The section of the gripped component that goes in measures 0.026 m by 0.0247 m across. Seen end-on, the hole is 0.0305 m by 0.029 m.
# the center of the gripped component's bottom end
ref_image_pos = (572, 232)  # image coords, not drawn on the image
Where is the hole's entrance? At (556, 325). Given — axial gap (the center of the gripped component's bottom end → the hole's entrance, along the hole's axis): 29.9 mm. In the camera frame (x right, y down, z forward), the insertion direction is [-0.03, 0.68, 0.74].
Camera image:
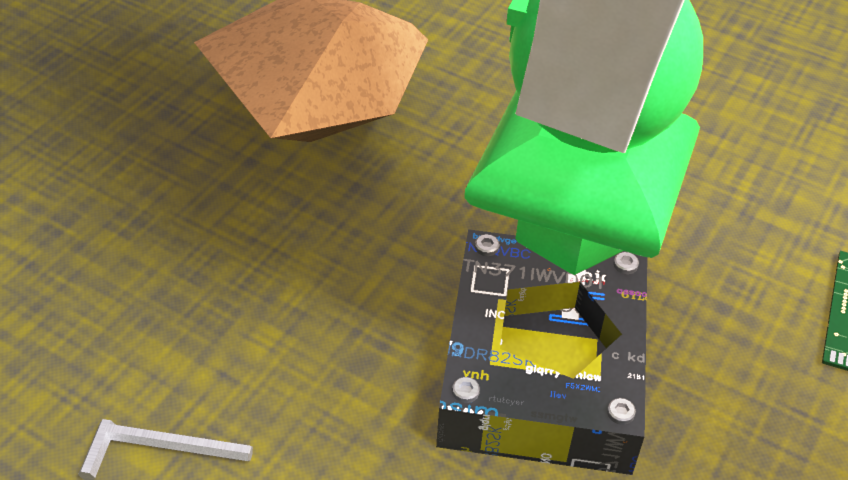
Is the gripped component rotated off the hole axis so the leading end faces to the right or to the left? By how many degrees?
0°
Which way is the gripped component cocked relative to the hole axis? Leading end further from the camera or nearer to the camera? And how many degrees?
0°
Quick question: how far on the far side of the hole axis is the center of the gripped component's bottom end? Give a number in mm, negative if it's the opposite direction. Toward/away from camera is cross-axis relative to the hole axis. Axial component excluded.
3.1
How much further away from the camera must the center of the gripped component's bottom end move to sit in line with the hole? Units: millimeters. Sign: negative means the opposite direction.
-3.1
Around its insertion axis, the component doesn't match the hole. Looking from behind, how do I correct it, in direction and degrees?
Counter-clockwise by 13°
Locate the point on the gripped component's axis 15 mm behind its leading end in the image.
(580, 185)
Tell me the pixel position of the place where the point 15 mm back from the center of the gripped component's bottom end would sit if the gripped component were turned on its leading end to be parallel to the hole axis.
(580, 185)
